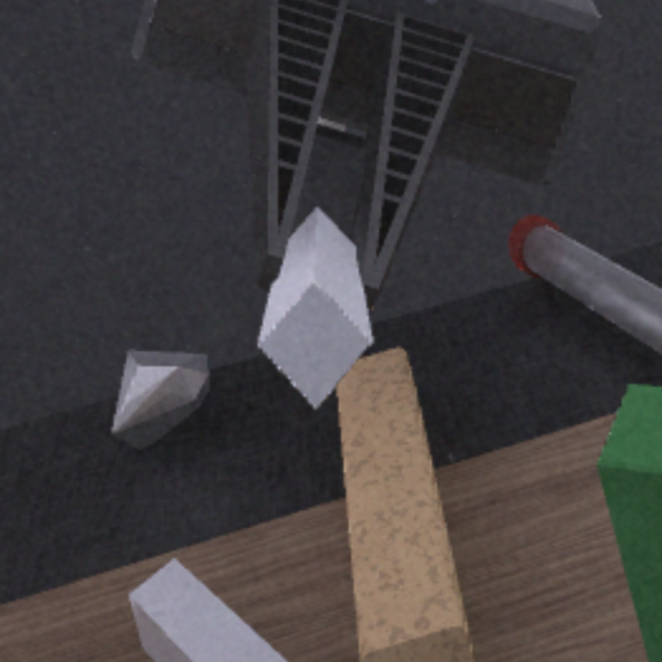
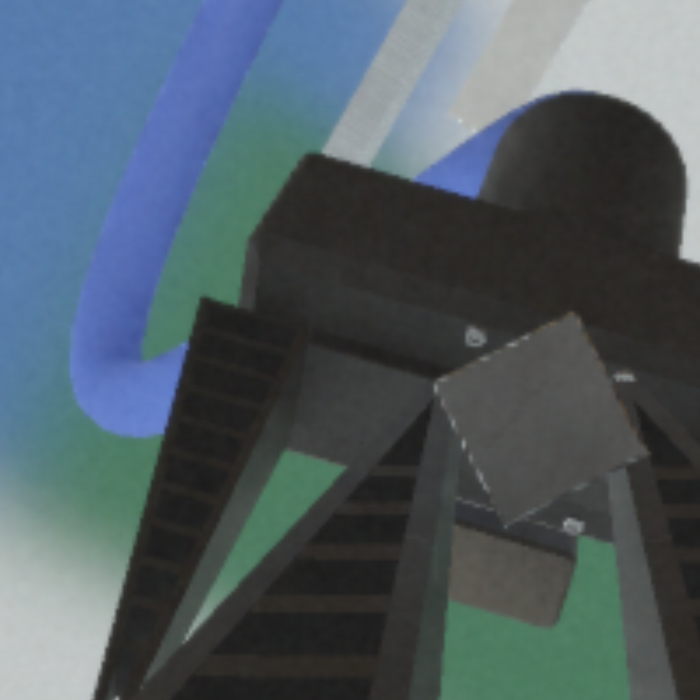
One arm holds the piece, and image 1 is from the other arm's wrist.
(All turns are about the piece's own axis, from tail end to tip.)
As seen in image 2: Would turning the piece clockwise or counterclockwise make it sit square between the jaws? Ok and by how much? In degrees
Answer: 27° clockwise
